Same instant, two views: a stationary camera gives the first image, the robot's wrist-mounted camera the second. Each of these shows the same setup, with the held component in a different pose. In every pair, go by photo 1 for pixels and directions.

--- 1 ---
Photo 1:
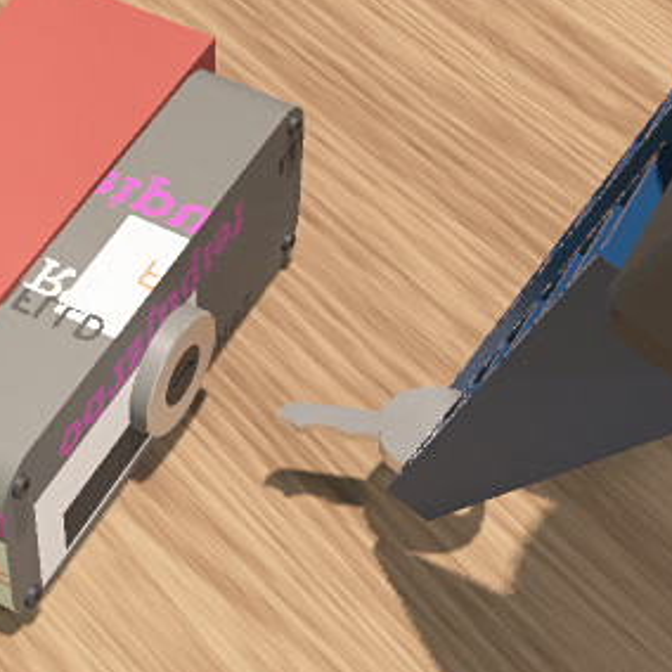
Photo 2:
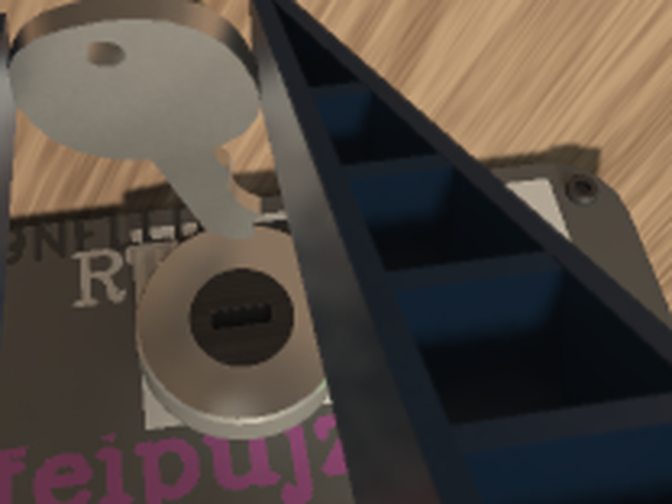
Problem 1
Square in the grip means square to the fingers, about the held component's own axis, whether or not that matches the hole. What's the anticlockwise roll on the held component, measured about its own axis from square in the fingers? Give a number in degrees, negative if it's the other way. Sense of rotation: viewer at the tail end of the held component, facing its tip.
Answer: -9.7

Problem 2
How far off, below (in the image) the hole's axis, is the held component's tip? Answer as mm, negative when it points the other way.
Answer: -0.4

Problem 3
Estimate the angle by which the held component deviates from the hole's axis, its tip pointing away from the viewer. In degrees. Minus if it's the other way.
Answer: -10.1

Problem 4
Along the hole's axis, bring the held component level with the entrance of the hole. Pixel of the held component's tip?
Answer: [181, 372]

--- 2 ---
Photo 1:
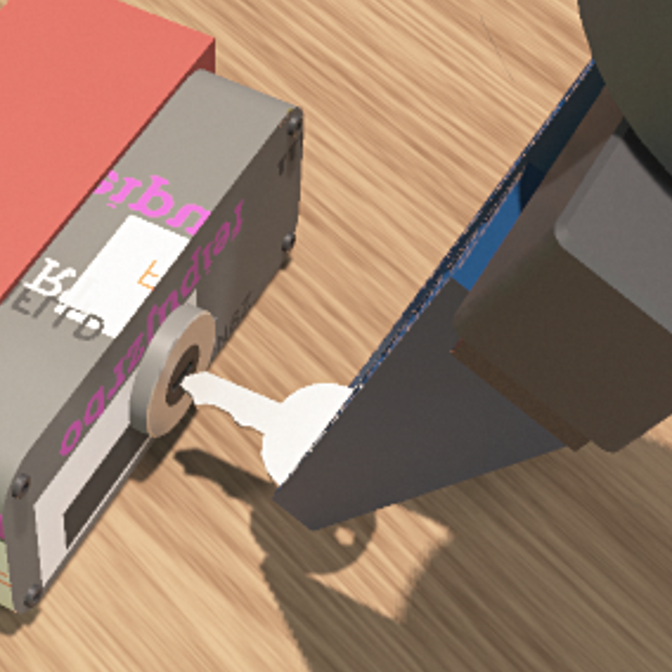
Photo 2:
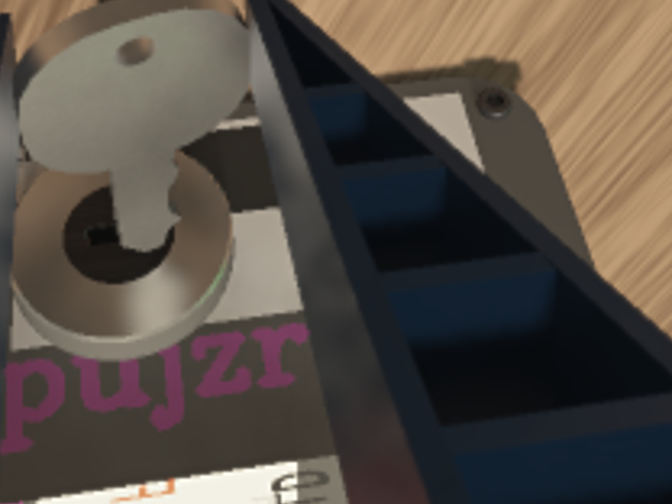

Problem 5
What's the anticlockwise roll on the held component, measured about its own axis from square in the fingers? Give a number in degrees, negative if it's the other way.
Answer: 12.9

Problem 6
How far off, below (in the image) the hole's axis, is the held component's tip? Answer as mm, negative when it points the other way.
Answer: 1.3

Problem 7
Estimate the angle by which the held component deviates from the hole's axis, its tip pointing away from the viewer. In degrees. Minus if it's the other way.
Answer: 3.1

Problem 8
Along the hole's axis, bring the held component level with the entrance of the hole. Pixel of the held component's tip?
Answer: [173, 378]

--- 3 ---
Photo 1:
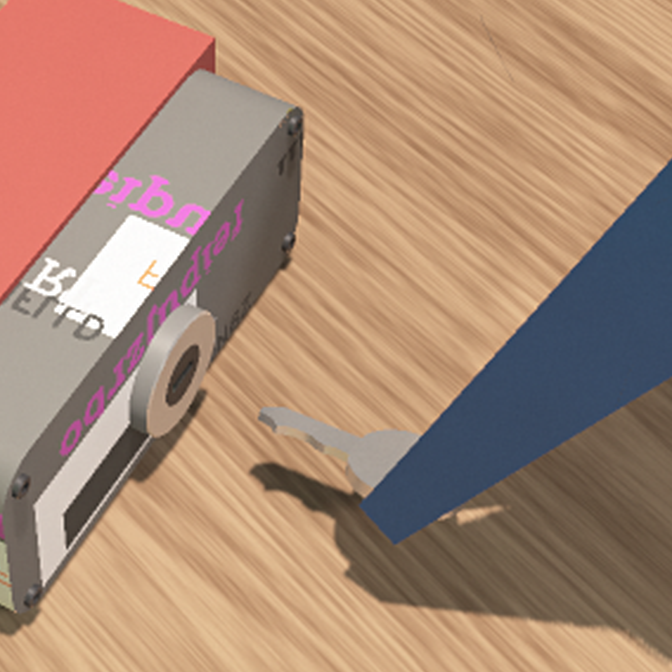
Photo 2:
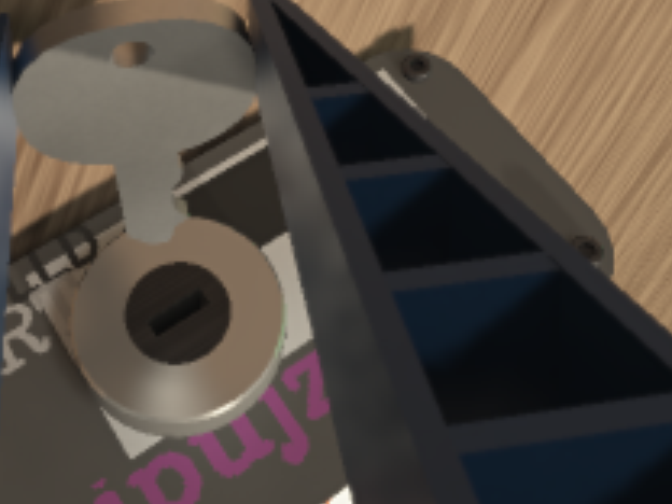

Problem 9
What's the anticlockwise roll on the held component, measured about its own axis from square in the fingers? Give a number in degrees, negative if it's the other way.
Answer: 3.6

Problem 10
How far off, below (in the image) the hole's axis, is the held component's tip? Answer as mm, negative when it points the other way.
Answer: 0.4

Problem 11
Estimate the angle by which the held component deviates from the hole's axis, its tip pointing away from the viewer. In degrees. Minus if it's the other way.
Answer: -0.6

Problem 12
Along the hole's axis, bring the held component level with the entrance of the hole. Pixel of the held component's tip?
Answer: [184, 378]

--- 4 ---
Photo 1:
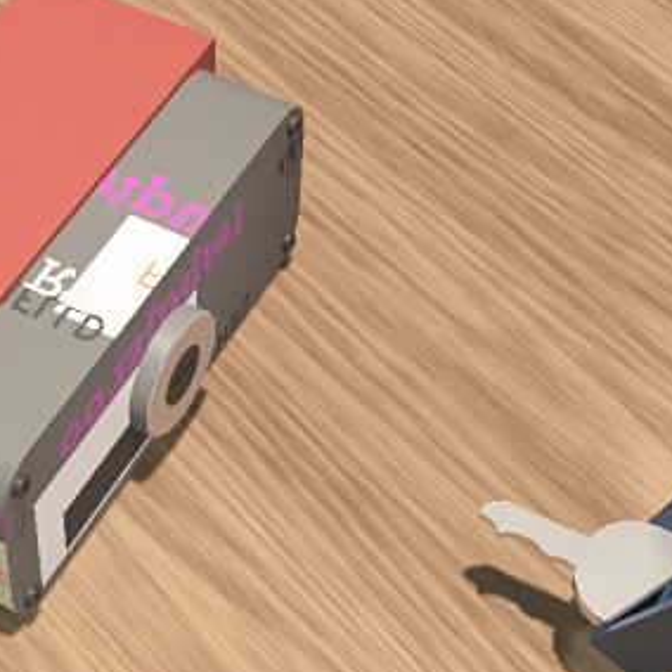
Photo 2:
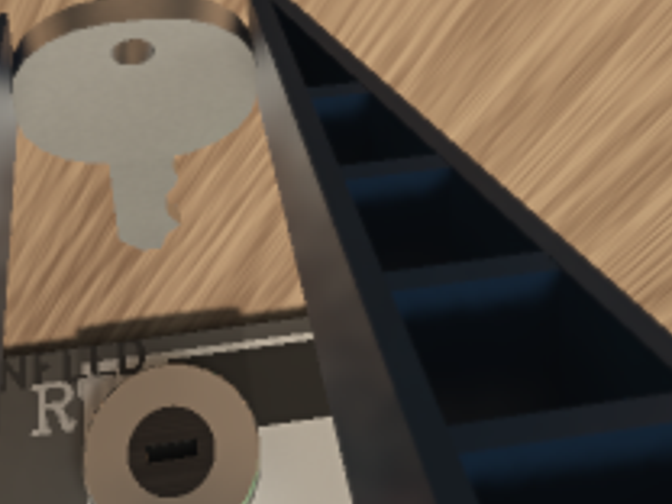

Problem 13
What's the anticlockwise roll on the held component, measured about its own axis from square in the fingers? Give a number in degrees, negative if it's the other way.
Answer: 0.0

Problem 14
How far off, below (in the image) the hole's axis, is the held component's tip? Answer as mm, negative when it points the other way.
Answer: 0.0

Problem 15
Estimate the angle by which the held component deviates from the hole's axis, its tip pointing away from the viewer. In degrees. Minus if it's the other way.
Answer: 0.0

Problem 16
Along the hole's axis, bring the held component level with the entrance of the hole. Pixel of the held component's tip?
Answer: [182, 375]
